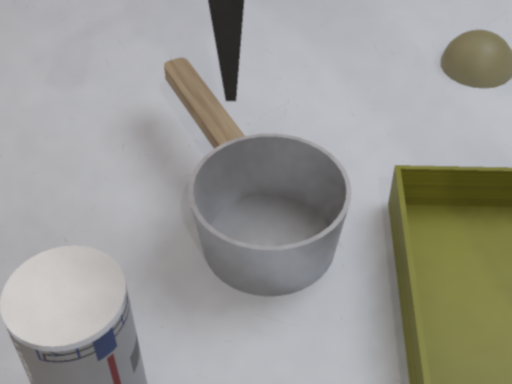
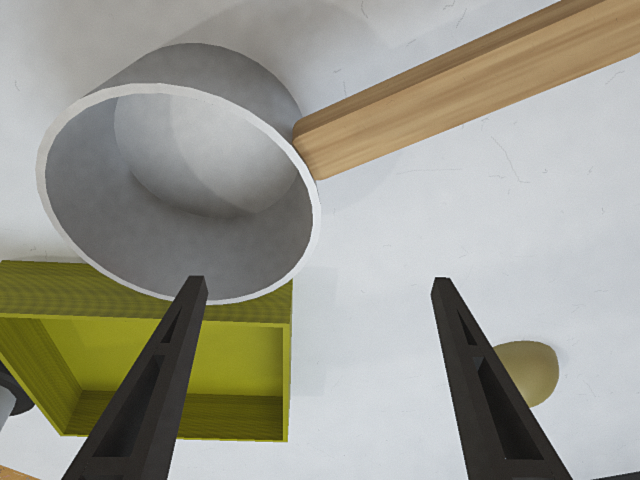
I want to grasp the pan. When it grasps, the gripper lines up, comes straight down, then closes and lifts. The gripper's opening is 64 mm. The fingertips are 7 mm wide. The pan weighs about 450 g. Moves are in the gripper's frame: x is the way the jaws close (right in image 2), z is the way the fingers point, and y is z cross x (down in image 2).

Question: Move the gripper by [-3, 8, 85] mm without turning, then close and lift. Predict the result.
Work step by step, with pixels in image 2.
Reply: Open fingertips: [240, 151] and [386, 152]
Their height above the table: 38 mm
Way in: clear.
The fingers overlap it by 23 mm from their tips.
Width at the pads: 16 mm
Once gripped, the pads press on it about 10° from head-on.
Weight: about 450 g
Center of mass: [217, 163], 50 mm horizontally from the middle of where it's gripped
That's more twist than the pads can resist.
Answer: It swings in the fingers, since they grip too far from its center of mass.
